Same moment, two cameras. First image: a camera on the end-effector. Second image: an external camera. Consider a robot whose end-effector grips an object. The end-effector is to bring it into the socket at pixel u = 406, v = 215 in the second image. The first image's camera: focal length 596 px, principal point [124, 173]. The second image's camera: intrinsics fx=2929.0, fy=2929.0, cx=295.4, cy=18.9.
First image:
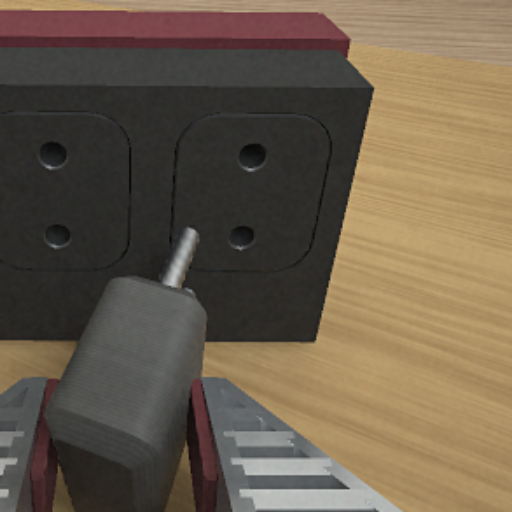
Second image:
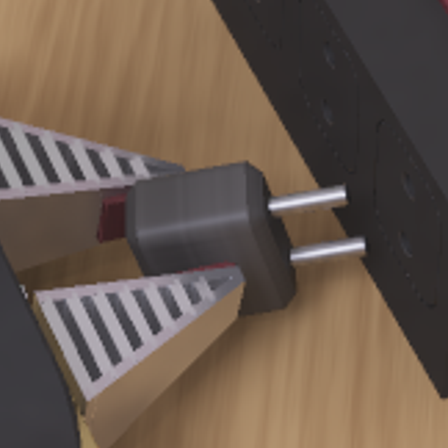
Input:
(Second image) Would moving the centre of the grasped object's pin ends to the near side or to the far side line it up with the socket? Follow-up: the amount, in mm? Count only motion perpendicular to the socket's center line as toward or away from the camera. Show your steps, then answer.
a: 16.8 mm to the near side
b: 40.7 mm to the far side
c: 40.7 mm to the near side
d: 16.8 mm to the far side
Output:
The second image: tip at [358, 219], socket at [406, 215]
The first image: tip at [188, 264], socket at [247, 199]
Let g be the gap along the axis, d the offset away from the second image's camera, and s the offset downward in the second image
s ≈ -2.4 mm
In the second image it looks 9.8 mm out along the axis: 0.96 g + 0.29 d = 9.8
In the first image it looks -15.3 mm across the axis (right is positive): -0.83 d + 0.56 s = -15.3
Solving: g = 5.1 mm, d = 16.8 mm
So: a
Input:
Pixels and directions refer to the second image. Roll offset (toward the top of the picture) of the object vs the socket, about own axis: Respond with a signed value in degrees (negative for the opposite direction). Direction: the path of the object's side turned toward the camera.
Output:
1
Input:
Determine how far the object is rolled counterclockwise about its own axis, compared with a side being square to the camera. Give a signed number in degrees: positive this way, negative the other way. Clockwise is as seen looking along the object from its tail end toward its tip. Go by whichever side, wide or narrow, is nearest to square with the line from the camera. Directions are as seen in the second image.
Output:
36
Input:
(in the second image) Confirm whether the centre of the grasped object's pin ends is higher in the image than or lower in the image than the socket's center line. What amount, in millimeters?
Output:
2.4 mm higher
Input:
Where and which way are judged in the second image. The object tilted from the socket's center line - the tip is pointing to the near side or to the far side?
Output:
Near side
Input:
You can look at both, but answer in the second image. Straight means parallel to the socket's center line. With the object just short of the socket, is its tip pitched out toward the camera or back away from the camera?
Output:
Out toward the camera
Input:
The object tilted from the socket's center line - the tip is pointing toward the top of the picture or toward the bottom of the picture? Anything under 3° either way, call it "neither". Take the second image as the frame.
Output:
Down
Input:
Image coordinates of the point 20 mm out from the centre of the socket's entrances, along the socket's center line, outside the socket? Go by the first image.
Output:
[268, 261]
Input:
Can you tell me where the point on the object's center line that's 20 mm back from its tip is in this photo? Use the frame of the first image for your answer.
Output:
[156, 347]
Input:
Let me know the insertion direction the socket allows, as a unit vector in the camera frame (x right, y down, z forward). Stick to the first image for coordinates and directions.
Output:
[0.00, -0.50, 0.87]
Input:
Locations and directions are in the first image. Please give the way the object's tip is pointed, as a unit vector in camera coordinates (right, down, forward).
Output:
[0.37, -0.65, 0.67]
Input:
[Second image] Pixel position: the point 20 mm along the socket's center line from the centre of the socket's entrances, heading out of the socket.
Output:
[317, 246]
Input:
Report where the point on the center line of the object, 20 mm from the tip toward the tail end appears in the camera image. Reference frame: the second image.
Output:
[265, 236]
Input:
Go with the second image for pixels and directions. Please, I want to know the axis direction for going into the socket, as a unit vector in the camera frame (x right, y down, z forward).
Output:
[0.91, -0.30, 0.28]
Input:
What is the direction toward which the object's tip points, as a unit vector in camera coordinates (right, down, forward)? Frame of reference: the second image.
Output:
[0.97, -0.18, -0.14]
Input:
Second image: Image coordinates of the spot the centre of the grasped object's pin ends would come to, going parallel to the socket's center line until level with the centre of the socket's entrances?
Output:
[380, 212]
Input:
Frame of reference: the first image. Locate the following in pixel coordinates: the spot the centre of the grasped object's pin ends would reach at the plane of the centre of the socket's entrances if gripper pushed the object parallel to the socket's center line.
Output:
[186, 249]
